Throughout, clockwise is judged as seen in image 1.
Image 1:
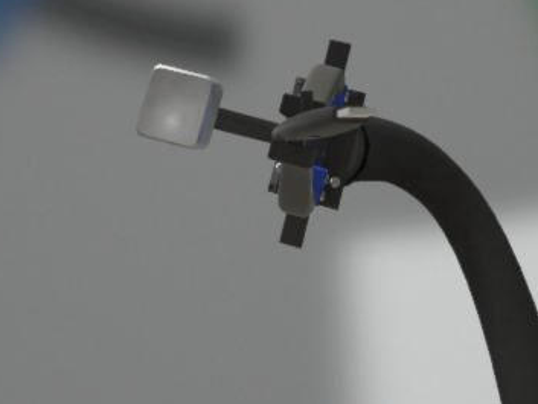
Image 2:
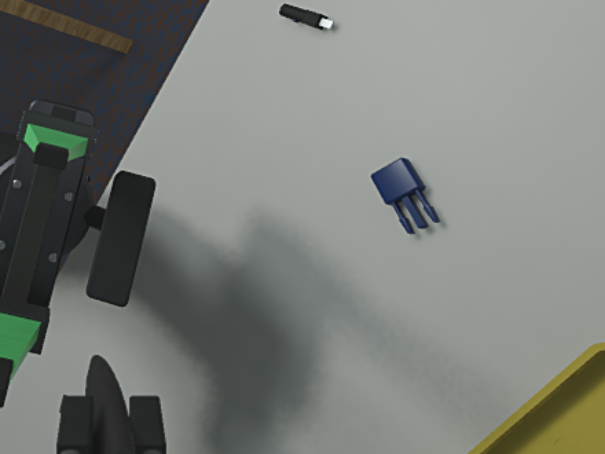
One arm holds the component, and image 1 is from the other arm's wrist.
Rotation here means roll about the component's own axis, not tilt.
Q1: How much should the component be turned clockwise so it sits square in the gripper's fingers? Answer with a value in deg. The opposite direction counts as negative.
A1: 14
